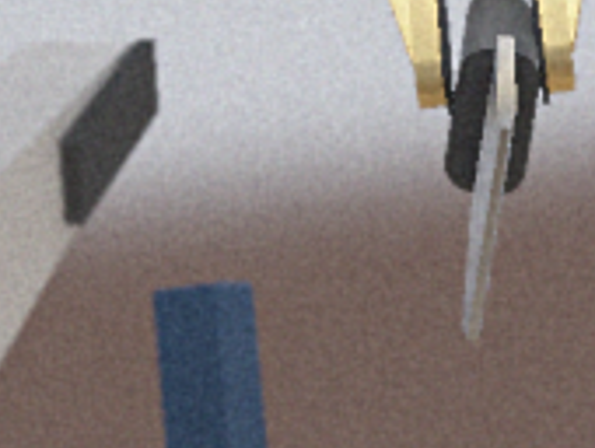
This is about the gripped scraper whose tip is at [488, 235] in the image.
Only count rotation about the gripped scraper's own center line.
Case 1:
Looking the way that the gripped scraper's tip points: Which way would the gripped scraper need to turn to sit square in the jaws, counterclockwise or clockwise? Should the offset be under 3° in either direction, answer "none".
Clockwise

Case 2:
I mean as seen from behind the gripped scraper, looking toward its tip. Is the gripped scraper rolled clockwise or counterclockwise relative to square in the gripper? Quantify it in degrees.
16° counterclockwise

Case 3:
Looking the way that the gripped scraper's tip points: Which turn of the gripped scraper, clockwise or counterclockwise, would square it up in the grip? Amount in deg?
16° clockwise

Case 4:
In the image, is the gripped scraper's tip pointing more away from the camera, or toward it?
Toward
